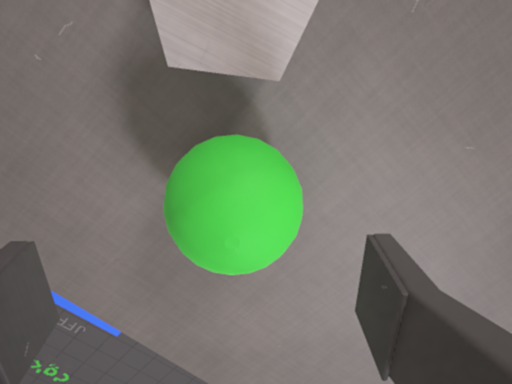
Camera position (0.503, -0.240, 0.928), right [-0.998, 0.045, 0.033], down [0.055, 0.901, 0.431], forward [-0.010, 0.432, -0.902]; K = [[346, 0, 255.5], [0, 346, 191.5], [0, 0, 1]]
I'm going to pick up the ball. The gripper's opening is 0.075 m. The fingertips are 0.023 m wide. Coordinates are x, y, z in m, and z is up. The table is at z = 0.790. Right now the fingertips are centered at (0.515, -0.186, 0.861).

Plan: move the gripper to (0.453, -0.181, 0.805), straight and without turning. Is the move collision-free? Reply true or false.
false
